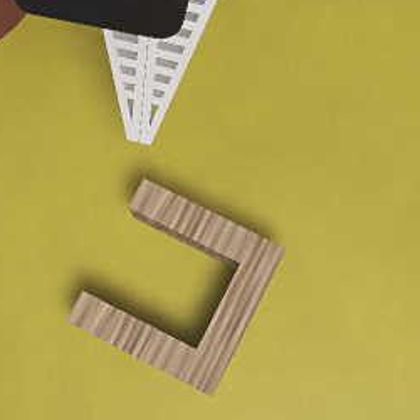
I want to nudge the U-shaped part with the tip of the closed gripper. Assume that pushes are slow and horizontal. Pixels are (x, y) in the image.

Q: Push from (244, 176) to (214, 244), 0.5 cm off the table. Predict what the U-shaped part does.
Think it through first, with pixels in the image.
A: In the image, it goes mostly down.
The center of mass is at (190, 294).
The push's line passes through the center of mass.
Pushing down, through the center of mass, slides it with almost no turn.
Answer: It slides along with almost no turn.
